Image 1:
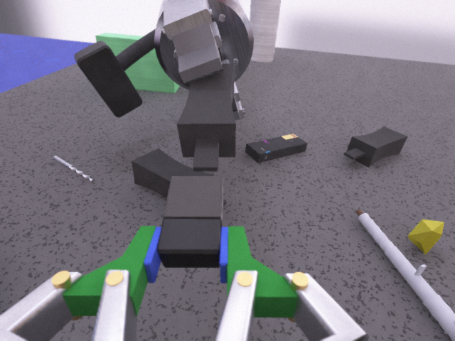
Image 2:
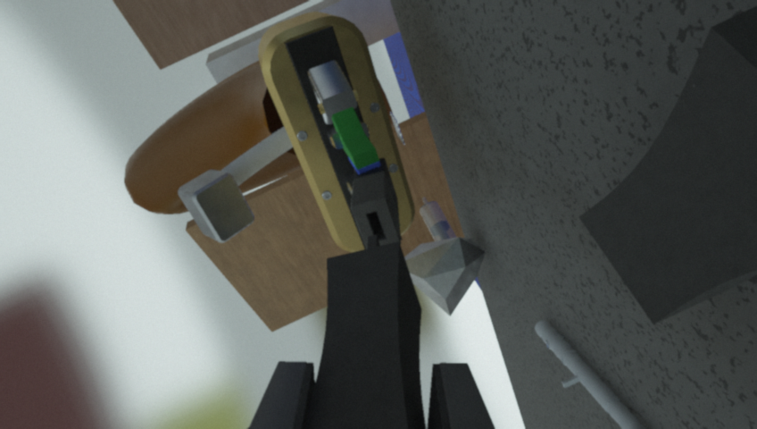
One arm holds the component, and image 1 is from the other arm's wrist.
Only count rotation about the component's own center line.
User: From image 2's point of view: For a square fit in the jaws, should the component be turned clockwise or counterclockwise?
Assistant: clockwise
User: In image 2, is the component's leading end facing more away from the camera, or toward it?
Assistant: away
